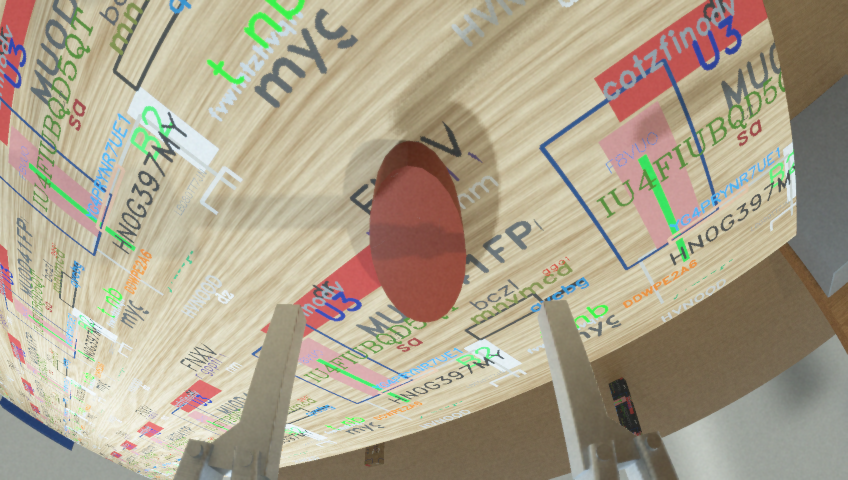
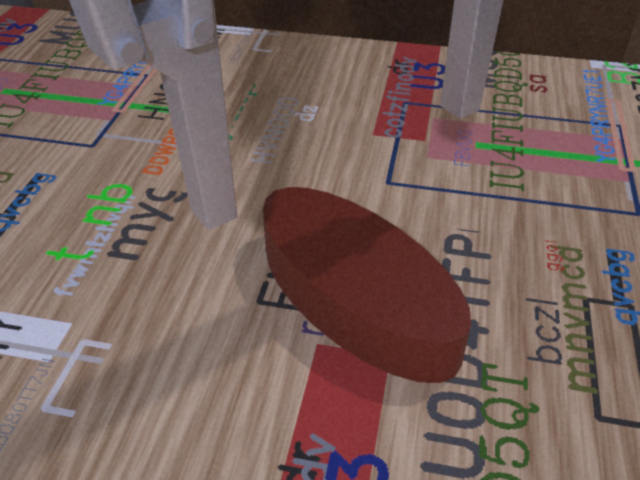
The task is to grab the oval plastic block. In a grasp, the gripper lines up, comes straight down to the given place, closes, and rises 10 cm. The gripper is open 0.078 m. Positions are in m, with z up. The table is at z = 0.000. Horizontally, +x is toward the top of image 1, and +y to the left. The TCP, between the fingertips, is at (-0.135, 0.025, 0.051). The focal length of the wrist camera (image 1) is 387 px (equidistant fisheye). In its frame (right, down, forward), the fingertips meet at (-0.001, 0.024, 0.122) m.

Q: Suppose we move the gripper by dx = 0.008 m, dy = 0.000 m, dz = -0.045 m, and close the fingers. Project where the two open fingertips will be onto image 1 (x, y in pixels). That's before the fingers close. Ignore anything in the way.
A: (321, 212) and (517, 209)

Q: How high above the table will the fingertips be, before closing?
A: 0.007 m

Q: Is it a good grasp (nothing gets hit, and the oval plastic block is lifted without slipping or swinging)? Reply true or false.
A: true
